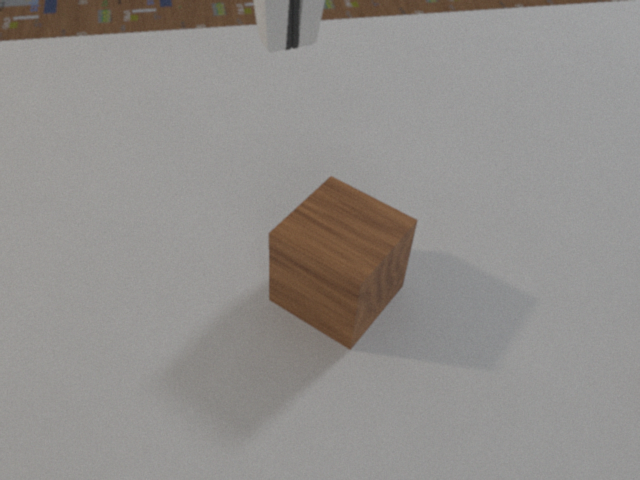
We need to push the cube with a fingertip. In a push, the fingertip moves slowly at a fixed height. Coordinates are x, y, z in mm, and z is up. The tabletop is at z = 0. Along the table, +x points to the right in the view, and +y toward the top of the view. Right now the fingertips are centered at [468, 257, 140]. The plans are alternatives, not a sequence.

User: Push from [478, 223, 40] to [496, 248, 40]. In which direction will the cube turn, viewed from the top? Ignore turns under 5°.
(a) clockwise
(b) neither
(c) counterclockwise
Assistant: c

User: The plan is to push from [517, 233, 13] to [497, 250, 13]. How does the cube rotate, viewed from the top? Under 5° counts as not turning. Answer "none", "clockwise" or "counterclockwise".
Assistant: clockwise

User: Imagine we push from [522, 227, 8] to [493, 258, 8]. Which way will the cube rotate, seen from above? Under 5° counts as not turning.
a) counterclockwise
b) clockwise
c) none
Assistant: b

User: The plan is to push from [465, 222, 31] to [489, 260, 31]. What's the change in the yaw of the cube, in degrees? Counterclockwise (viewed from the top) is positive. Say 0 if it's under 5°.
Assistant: 0

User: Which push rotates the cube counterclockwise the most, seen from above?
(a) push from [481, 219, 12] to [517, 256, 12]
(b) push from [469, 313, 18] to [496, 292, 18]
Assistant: (a)

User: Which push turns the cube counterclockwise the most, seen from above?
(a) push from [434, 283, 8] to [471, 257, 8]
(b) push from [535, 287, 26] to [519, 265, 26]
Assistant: (a)
